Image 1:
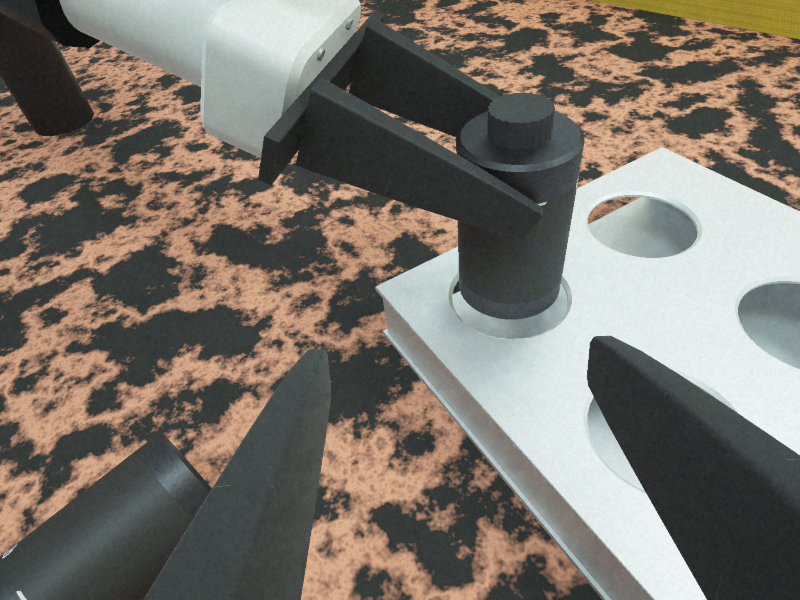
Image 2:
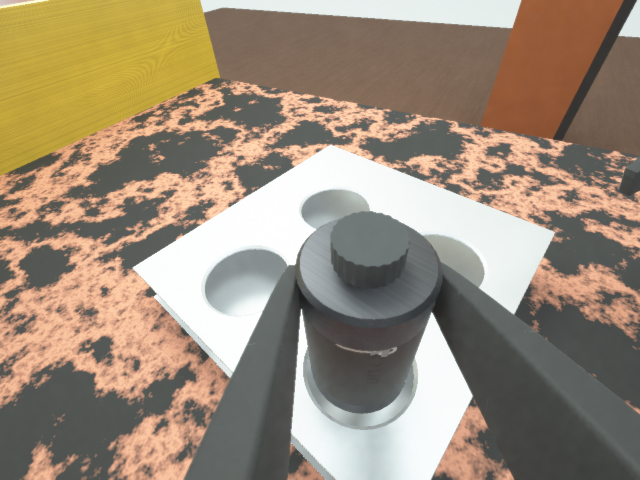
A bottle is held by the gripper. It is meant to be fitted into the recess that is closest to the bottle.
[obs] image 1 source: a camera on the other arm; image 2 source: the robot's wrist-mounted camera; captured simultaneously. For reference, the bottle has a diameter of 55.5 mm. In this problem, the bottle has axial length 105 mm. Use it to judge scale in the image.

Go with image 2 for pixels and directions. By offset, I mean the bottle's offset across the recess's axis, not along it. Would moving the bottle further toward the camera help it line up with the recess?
No

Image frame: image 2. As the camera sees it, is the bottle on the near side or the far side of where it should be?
the near side
